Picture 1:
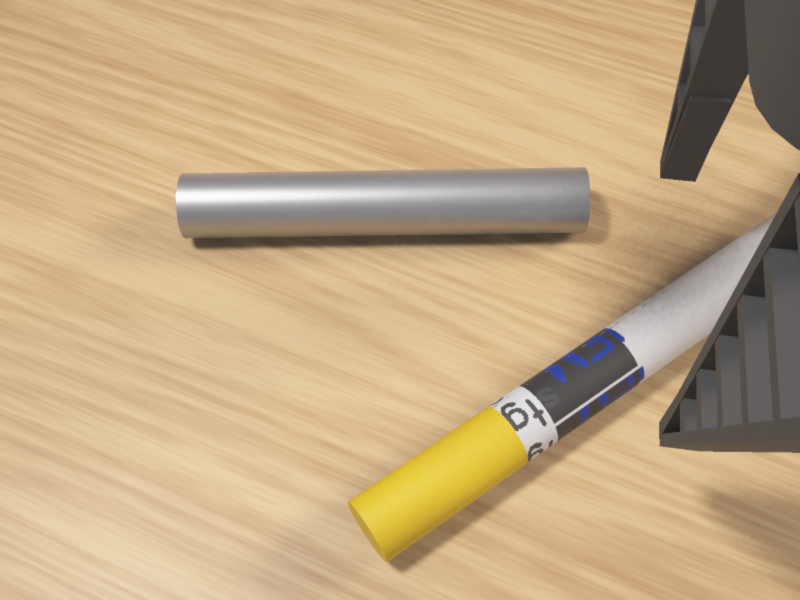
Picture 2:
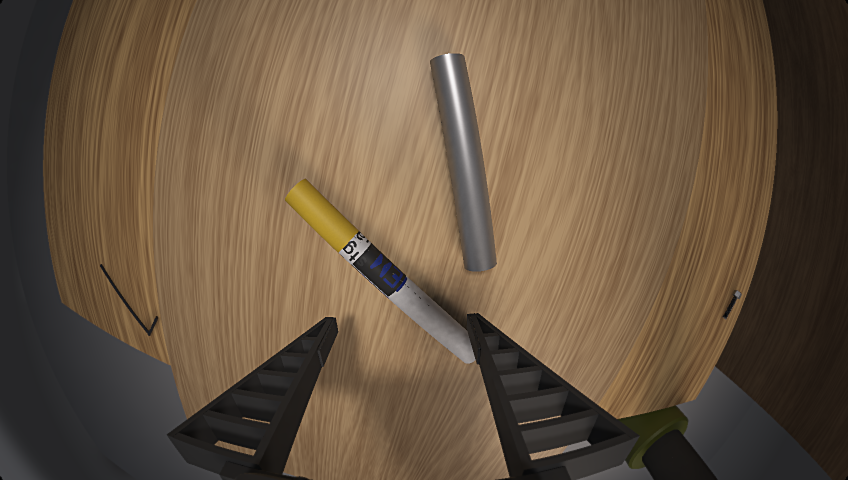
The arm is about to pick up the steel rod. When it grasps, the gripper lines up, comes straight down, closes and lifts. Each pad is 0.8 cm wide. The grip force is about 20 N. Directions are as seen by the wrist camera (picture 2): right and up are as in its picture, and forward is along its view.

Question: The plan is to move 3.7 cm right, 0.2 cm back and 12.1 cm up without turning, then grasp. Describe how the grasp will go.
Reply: It's held firmly, and lifts cleanly.

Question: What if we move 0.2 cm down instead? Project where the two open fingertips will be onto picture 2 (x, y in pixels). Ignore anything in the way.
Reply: [337, 328] and [466, 325]

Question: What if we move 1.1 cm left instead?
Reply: [316, 323] and [444, 321]

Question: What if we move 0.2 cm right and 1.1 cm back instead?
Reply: [334, 331] and [475, 327]

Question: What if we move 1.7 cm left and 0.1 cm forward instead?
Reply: [306, 321] and [431, 321]

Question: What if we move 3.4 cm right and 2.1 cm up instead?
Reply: [407, 283] and [536, 277]
